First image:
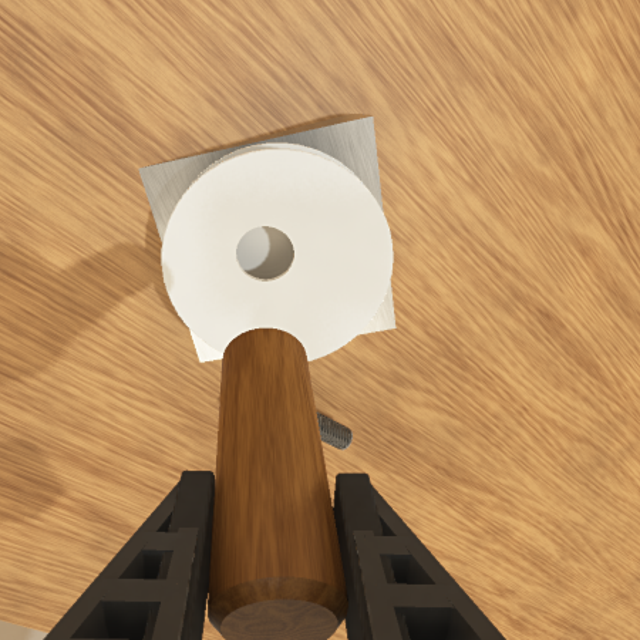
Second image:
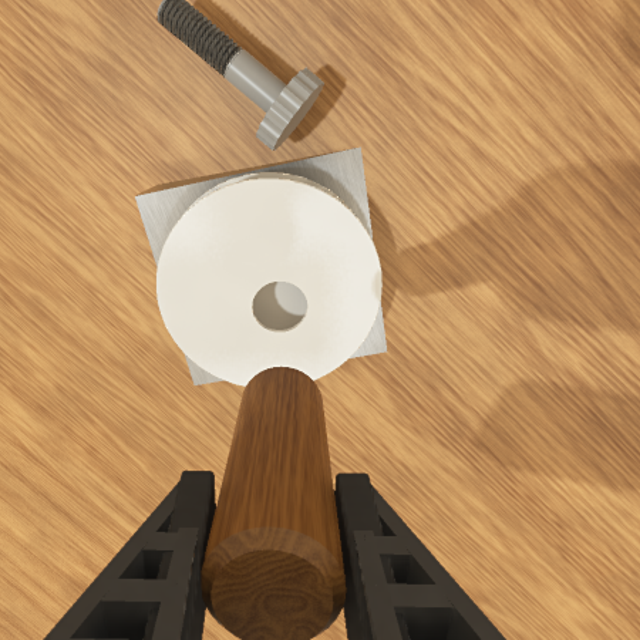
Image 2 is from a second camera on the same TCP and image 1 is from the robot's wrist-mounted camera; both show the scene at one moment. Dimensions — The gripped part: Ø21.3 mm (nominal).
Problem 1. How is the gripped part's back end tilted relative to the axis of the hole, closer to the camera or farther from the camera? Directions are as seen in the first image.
Farther
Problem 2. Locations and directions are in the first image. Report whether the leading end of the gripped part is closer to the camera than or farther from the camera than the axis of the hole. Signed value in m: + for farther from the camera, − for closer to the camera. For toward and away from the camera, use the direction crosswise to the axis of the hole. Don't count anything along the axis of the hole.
0.0026
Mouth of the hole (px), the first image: (265,254)
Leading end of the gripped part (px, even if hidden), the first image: (264,356)
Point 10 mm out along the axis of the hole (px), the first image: (264,264)
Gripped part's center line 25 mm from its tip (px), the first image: (268,434)
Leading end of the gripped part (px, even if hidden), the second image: (282,400)
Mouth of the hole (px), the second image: (279,307)
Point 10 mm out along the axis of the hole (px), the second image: (280,318)
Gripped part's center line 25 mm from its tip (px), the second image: (279,454)
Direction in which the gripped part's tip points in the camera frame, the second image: [0.07, -0.25, 0.96]
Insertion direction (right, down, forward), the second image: [0.02, -0.39, 0.92]
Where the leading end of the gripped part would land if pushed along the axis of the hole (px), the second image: (278,301)
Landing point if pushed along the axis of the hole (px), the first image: (266,261)
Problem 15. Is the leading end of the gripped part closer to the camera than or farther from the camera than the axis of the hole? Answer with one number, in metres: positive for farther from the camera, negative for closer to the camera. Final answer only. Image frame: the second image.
-0.0026
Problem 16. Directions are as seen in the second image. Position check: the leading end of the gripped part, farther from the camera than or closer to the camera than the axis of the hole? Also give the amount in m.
0.0026 m closer
